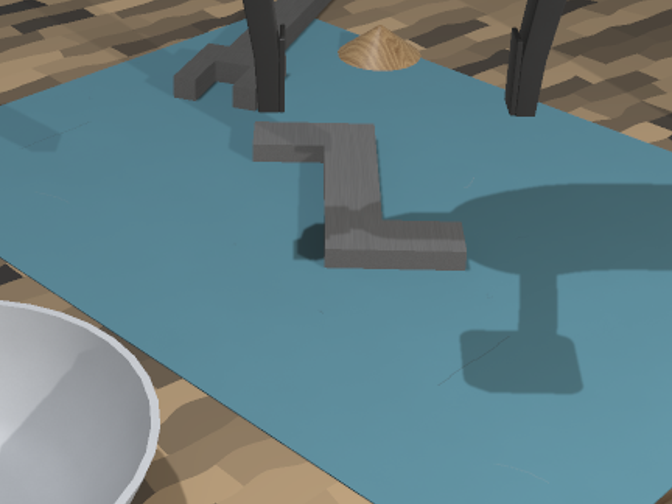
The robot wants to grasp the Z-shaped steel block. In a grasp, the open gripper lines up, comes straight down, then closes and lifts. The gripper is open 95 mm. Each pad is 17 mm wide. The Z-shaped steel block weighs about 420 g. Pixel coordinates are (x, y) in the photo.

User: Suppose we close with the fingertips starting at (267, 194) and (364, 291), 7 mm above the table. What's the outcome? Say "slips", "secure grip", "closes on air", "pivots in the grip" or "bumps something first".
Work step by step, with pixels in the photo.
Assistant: Way in: clear.
The fingers overlap it by 3 mm from their tips.
They meet a corner or a slope.
That's too steep for friction to hold.
Answer: slips
